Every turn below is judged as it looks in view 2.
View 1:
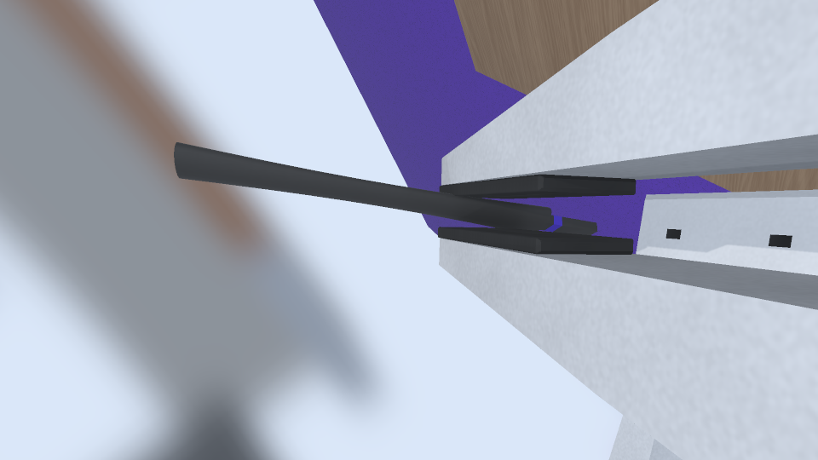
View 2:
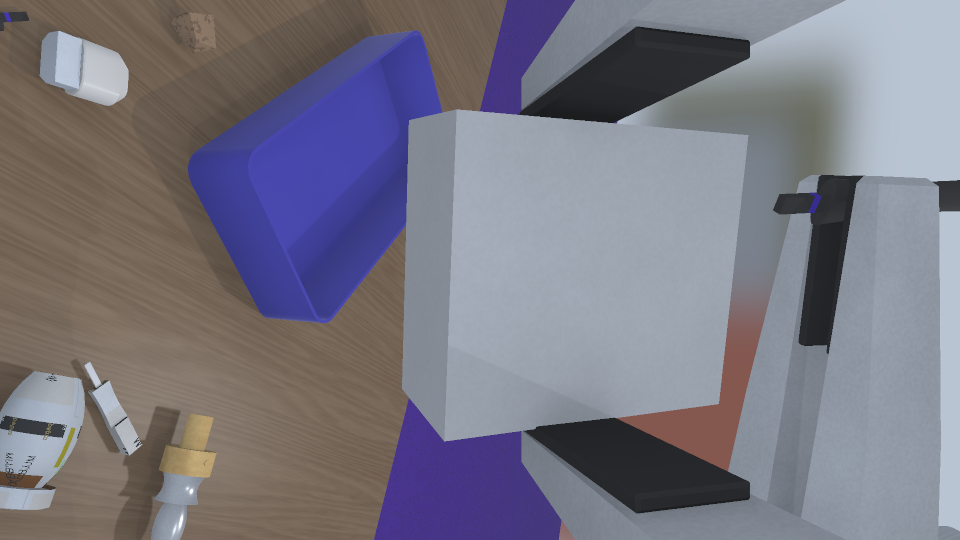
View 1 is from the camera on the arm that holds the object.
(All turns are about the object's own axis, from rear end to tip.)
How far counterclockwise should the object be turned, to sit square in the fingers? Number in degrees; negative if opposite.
22.3
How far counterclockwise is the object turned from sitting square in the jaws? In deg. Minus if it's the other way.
-22.3
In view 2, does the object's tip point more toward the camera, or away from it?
Toward
